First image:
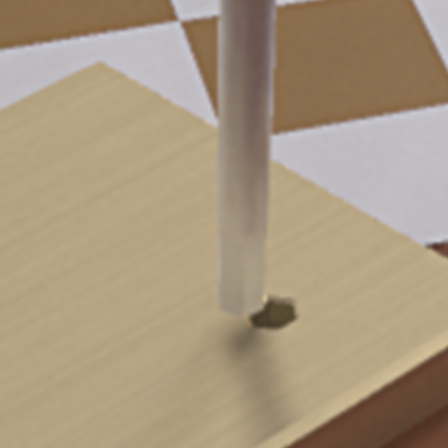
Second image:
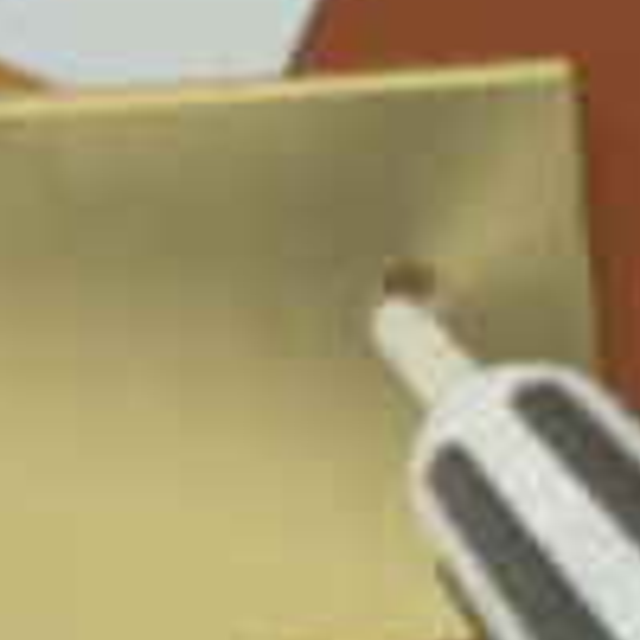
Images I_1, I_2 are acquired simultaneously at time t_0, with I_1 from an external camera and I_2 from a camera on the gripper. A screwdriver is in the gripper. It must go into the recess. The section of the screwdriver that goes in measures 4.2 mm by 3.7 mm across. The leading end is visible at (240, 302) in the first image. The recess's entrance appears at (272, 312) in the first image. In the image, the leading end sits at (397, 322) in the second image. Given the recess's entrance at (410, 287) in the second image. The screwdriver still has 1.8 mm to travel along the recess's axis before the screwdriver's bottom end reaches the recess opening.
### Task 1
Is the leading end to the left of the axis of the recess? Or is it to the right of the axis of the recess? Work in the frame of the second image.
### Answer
left
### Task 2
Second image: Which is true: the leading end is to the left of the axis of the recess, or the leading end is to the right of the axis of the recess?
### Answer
left
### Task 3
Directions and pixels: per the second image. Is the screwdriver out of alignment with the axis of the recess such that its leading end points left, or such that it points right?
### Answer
left
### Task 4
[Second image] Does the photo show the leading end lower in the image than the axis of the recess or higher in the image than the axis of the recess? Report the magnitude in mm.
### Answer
2.3 mm lower
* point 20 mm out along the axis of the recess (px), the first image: (244, 111)
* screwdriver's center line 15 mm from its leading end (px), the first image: (243, 171)
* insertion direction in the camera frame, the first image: [-0.02, 0.73, 0.68]
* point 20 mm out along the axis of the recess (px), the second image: (397, 347)
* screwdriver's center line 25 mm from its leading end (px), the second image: (462, 399)
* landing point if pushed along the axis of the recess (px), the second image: (398, 317)
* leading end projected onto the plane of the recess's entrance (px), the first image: (243, 319)
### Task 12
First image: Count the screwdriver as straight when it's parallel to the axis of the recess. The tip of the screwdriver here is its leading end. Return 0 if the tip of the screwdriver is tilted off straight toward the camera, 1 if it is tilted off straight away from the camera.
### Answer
1
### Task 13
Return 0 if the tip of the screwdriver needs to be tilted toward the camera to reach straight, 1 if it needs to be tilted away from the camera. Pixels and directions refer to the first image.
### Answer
0
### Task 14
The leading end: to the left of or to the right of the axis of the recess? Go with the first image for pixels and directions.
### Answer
left
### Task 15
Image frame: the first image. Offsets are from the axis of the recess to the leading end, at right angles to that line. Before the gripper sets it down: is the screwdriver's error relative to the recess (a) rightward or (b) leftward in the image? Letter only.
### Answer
b
